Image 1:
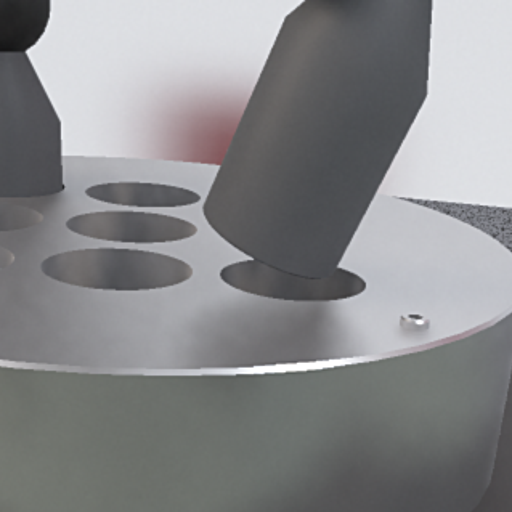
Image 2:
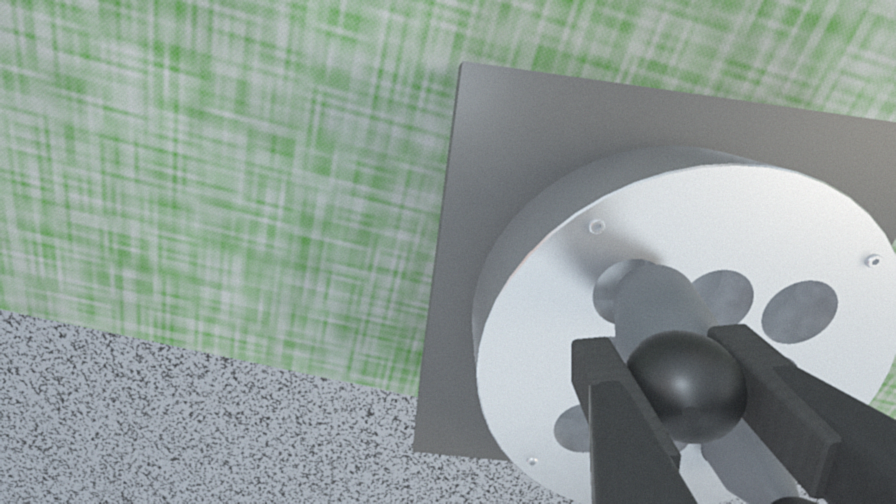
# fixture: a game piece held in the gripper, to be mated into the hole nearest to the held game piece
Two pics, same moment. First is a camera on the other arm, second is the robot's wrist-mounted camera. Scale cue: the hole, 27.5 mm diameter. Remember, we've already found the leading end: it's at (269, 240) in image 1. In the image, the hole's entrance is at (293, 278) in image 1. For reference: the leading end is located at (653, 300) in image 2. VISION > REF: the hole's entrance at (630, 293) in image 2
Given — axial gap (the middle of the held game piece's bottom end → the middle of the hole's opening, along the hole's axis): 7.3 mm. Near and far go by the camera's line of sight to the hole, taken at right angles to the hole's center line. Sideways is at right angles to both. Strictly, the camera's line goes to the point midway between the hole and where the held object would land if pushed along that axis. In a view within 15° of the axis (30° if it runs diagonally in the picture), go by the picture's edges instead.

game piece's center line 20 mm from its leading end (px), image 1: (317, 138)
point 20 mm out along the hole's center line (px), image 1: (301, 168)
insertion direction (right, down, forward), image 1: [-0.09, 0.89, 0.46]
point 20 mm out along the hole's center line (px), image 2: (654, 322)
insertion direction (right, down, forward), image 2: [0.00, -0.38, 0.93]
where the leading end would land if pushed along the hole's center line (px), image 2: (645, 291)
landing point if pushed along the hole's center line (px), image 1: (266, 279)
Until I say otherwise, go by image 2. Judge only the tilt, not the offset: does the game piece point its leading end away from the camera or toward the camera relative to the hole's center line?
away
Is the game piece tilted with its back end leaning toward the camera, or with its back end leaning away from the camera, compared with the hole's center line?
toward
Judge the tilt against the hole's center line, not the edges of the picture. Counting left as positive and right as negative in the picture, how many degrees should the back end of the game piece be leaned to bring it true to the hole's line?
-8°
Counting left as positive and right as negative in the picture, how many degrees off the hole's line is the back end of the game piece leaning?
8°
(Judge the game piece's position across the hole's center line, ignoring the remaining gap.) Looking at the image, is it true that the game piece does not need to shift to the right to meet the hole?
Yes
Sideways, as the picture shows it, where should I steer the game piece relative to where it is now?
Further left
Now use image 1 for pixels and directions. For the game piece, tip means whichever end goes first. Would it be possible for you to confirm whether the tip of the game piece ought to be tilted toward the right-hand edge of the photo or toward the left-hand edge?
It ought to be tilted toward the right-hand edge.
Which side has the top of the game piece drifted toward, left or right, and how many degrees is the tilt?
Right, 21°
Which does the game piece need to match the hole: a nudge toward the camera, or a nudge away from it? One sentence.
It needs a nudge away from the camera.
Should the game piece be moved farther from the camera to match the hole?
Yes
